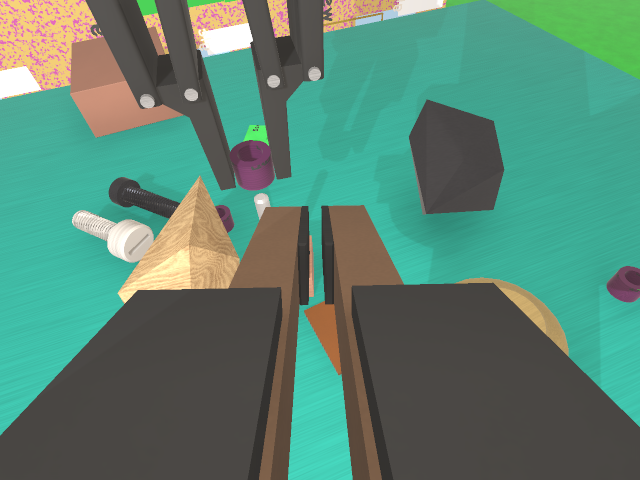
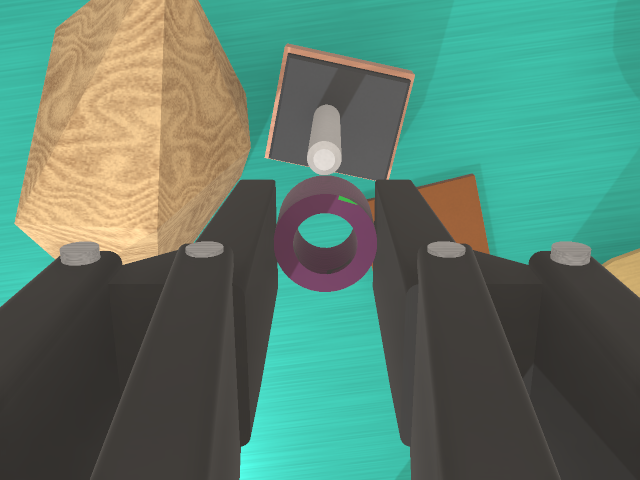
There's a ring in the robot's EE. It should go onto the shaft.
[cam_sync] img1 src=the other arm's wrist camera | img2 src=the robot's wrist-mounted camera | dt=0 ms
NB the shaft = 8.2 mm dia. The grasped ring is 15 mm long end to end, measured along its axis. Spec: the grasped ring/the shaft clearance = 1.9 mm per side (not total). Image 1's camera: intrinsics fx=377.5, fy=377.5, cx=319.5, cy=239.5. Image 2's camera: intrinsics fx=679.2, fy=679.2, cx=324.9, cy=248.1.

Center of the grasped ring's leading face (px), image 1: (255, 177)
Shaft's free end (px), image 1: (260, 196)
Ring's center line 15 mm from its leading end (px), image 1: (250, 153)
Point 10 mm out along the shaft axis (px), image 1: (257, 184)
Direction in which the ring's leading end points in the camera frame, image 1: [0.04, 0.60, 0.80]
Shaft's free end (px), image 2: (324, 159)
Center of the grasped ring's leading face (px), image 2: (325, 220)
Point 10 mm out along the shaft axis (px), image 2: (323, 170)
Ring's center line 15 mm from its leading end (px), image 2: (325, 243)
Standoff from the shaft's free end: 22.3 mm
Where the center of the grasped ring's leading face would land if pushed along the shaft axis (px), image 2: (326, 190)
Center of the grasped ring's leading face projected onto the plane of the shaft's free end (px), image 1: (263, 206)
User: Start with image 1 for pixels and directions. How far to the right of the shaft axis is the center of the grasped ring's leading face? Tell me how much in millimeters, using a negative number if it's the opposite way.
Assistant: 0.2
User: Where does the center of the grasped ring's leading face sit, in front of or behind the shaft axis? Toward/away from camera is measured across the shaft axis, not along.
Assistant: In front
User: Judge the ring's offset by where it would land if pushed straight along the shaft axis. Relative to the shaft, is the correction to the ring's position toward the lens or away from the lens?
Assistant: Away from the lens
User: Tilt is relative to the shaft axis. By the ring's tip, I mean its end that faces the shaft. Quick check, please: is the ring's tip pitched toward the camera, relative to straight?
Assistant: Yes
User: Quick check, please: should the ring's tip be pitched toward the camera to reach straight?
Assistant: No
